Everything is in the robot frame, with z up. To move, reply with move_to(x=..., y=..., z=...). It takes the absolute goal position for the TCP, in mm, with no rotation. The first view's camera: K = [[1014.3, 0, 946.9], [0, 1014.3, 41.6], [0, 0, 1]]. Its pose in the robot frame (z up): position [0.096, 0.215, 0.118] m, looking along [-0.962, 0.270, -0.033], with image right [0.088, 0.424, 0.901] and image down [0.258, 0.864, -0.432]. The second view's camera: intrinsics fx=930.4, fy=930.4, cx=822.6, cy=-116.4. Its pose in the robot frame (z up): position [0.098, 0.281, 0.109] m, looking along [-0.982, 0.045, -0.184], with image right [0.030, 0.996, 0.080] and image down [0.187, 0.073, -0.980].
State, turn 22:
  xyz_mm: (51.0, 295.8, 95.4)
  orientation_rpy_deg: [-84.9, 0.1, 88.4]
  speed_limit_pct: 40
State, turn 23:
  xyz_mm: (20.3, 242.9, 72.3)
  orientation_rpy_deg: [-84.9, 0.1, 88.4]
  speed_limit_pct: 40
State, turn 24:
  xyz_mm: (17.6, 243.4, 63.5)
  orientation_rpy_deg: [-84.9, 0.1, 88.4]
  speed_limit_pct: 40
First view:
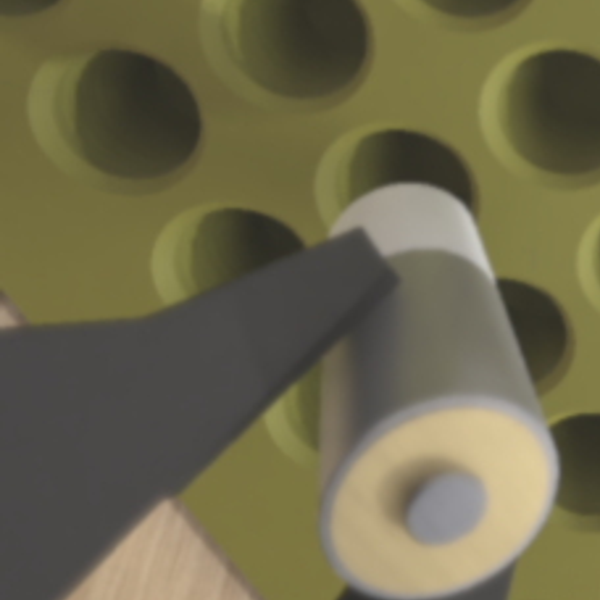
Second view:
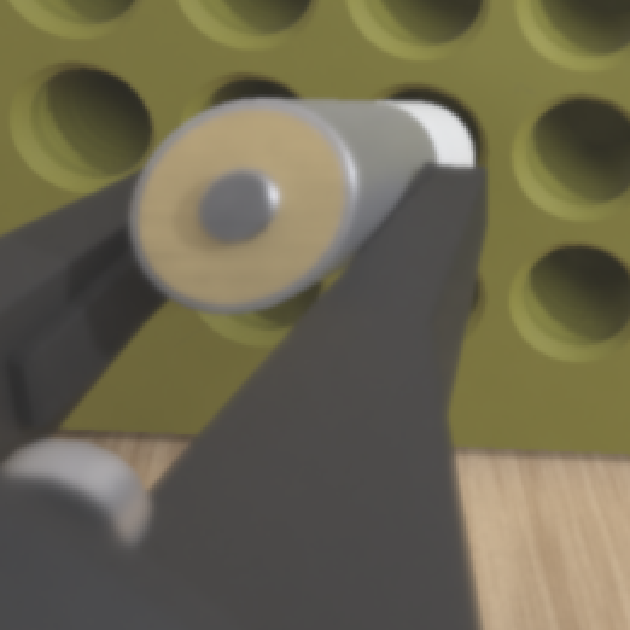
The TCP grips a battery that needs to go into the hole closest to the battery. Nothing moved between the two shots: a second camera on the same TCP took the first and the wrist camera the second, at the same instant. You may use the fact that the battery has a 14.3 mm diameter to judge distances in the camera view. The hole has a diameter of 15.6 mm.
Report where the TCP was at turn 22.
(51.0, 295.8, 95.4)
